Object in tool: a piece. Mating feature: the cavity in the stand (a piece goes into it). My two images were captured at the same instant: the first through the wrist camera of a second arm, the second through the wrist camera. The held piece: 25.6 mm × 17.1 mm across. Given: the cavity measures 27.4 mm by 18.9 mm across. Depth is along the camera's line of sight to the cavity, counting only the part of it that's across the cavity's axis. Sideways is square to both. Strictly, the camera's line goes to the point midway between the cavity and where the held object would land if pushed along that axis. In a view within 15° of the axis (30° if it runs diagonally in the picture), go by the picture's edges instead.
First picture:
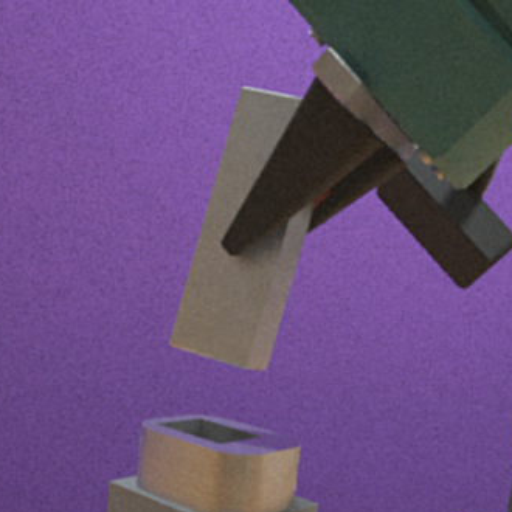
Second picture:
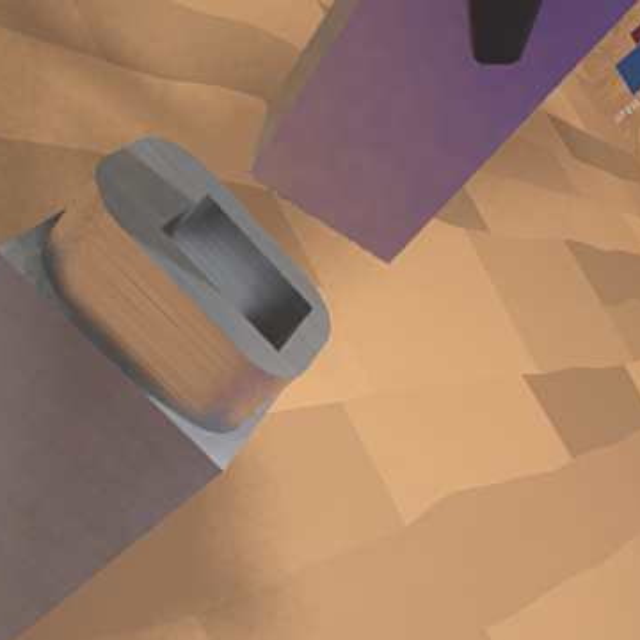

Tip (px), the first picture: (218, 358)
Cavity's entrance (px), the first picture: (209, 430)
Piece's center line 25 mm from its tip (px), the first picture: (241, 279)
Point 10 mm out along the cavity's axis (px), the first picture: (212, 398)
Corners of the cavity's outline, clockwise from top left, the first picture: (155, 423), (200, 418), (263, 436), (220, 444)
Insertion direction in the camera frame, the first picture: [-0.12, 0.99, 0.12]
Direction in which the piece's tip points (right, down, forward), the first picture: [-0.28, 0.96, 0.04]
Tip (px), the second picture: (325, 189)
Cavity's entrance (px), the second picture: (242, 271)
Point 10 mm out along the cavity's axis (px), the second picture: (278, 233)
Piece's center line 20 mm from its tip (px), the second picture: (403, 89)
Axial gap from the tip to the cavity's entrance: 22.0 mm
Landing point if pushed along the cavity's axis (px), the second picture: (242, 276)
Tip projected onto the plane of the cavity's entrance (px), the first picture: (211, 429)
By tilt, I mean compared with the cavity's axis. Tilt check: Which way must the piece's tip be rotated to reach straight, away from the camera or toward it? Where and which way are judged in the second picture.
The tip must be rotated 9° toward the camera.
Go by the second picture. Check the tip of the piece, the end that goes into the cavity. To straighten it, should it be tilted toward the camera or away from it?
Toward the camera
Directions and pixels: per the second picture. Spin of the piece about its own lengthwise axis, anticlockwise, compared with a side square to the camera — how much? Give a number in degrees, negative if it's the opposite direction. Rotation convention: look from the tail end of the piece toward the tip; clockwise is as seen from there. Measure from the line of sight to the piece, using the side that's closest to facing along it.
15
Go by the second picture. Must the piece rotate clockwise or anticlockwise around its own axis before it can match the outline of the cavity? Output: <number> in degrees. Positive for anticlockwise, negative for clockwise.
-19
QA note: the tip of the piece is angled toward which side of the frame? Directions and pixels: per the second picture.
Right
